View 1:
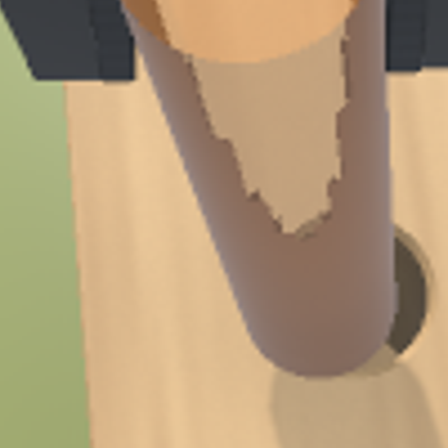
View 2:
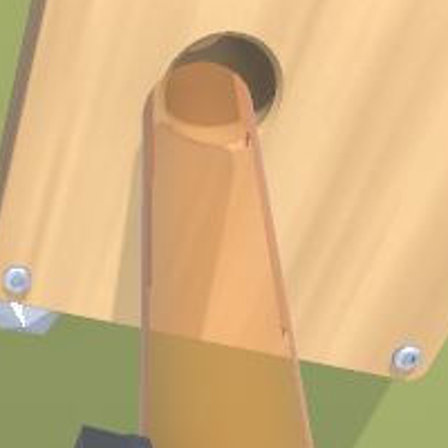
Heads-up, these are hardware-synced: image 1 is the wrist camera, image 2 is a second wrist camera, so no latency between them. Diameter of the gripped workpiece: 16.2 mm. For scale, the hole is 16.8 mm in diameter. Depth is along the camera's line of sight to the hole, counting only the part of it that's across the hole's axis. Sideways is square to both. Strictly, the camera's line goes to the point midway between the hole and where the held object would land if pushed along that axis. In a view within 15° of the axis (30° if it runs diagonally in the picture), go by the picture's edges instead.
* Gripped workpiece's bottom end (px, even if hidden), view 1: (319, 303)
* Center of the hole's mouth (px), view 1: (350, 293)
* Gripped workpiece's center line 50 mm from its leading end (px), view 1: (291, 172)
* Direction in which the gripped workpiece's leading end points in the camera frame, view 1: [0.09, 0.34, 0.94]
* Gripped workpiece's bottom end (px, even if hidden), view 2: (196, 113)
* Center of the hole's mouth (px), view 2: (220, 95)
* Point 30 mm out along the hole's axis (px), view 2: (248, 182)
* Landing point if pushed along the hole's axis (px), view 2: (193, 103)
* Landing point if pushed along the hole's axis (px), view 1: (319, 314)

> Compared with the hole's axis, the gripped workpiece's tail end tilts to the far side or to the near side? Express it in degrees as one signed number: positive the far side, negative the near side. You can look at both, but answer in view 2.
1.1

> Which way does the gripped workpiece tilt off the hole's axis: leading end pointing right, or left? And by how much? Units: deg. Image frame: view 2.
Right, 4.2°

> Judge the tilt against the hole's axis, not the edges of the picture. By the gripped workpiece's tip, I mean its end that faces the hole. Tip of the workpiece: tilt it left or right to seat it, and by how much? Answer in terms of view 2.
Left by 4.2°

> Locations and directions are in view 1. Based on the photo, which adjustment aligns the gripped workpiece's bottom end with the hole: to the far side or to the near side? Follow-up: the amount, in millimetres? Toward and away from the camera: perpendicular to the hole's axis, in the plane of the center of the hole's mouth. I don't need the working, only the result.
Far side, 2 mm

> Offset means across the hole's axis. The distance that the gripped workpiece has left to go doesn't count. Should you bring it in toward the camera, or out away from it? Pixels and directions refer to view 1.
Out away from it
